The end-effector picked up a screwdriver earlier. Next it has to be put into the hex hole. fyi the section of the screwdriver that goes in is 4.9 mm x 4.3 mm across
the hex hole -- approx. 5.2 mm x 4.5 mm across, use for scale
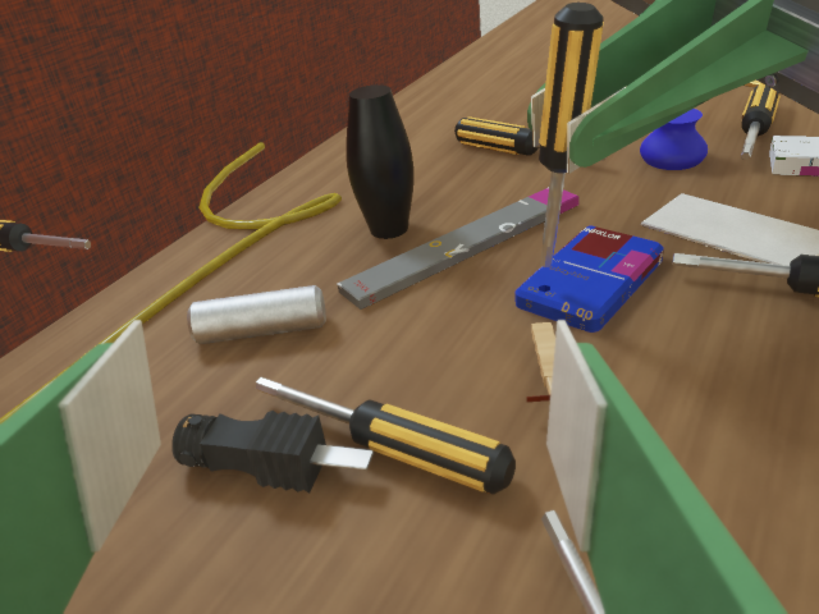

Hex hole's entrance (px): [544, 288]
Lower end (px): [546, 264]
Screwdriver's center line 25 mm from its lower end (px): [553, 209]
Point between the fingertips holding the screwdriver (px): [550, 136]
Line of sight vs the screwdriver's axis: 55°
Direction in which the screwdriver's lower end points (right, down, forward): [0.01, 0.77, 0.63]
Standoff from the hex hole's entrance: 10.5 mm
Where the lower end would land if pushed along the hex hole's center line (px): [545, 287]
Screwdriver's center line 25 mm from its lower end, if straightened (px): [546, 207]
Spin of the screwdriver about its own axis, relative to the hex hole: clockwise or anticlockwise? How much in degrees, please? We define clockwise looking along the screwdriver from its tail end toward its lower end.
Unclear from this view: somewhere between 40° clockwise and 3° anticlockwise. A closer look or another angle would help.
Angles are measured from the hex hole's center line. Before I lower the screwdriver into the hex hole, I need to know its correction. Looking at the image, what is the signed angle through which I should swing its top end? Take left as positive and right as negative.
6°
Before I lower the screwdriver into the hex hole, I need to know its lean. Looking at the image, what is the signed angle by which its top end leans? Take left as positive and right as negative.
-6°
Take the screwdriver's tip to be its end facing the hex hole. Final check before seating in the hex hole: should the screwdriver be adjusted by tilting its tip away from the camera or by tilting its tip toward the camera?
It should be adjusted by tilting its tip 4° toward the camera.
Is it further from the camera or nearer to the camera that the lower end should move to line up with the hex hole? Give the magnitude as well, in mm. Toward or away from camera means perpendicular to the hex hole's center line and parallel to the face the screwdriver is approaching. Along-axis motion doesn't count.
1.0 mm nearer
